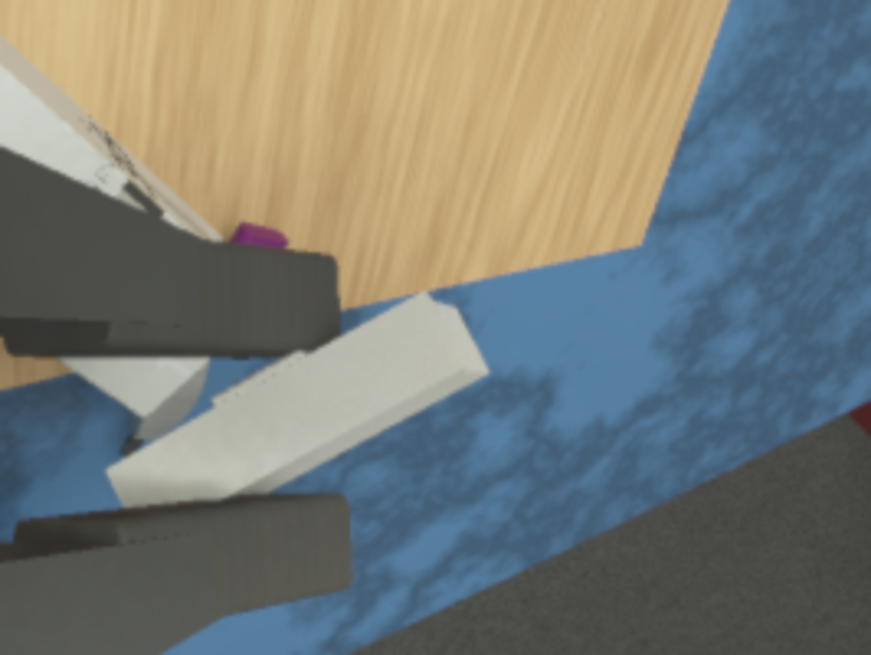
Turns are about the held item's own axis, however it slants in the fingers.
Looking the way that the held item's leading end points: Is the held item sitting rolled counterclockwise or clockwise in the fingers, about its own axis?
Counterclockwise
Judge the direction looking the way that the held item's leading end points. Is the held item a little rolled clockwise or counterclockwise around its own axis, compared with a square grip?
Counterclockwise
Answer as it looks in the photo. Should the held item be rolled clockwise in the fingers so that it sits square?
Yes
